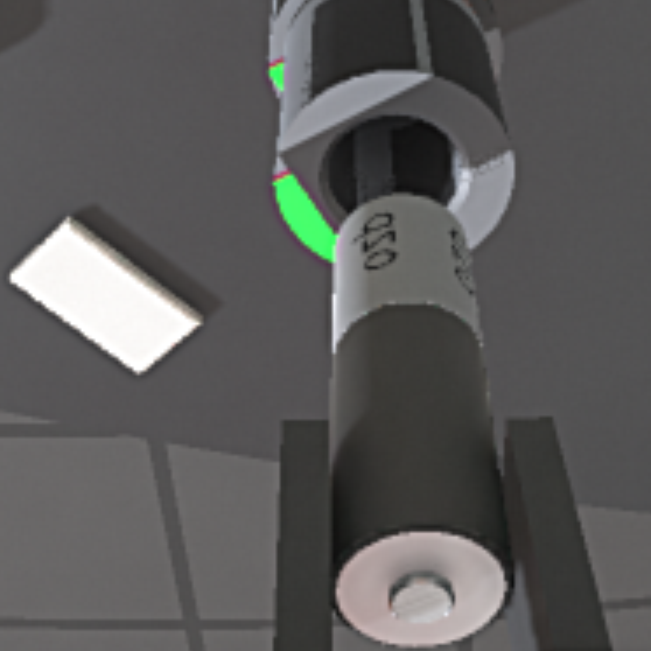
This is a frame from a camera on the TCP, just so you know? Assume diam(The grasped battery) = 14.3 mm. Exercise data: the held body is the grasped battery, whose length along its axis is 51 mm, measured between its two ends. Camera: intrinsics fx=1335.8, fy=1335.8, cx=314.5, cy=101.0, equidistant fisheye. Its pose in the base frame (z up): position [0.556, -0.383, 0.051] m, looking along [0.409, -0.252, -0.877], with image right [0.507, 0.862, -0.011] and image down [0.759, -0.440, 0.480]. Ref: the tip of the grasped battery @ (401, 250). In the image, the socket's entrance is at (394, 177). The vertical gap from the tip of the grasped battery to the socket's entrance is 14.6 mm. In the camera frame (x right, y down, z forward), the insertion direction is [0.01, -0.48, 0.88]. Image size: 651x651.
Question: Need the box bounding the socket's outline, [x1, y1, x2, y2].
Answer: [327, 119, 462, 233]
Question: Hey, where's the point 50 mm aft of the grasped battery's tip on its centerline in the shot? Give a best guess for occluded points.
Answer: (421, 591)
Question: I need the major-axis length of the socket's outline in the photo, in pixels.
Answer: 135 px
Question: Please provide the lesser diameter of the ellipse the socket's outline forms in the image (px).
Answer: 114 px
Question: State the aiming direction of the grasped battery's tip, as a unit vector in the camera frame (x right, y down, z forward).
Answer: [0.02, -0.43, 0.90]
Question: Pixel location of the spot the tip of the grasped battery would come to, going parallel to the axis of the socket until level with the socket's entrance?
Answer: (395, 178)
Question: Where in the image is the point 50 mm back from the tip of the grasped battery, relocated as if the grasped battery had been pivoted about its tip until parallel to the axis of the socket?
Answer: (426, 617)
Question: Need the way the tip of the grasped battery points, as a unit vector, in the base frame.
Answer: [0.06, -0.02, -1.00]
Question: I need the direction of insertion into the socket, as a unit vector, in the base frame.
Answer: [0.00, 0.00, -1.00]
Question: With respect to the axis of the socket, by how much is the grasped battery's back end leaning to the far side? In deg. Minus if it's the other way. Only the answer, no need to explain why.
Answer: -3.5
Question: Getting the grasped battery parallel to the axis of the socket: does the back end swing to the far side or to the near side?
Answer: Far side
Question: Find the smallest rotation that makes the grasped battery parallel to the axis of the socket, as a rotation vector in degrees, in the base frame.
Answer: [1, 3, 0]
